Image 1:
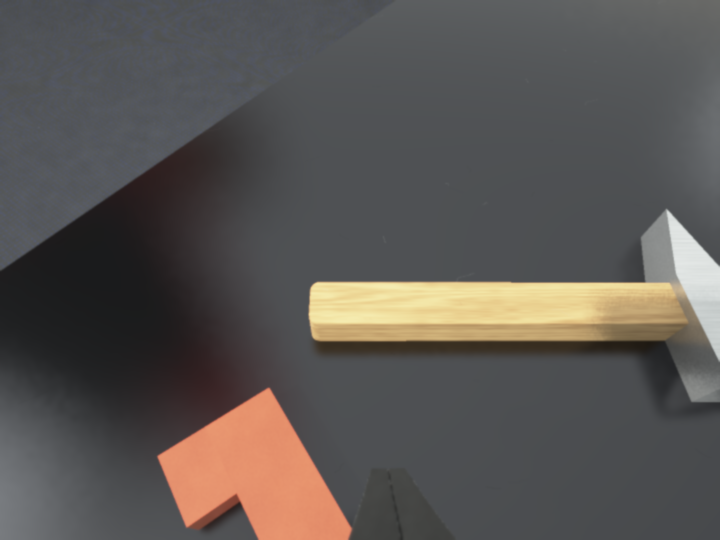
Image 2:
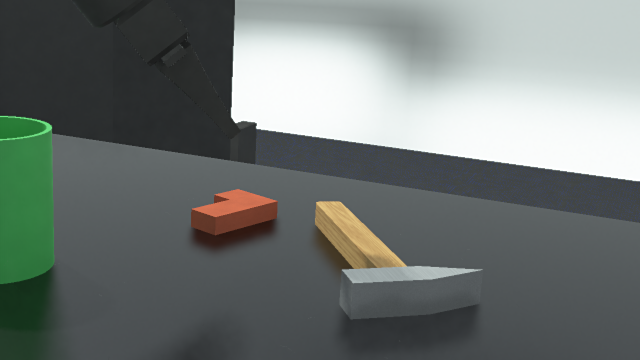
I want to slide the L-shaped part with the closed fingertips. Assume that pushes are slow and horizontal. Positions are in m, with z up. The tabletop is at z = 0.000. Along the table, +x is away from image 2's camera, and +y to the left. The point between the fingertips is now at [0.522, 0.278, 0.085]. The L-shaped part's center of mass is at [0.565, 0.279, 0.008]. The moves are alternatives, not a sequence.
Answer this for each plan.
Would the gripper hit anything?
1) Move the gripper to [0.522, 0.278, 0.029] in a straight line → No
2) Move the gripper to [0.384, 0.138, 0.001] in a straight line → Yes
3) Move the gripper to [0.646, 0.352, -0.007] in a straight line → Yes
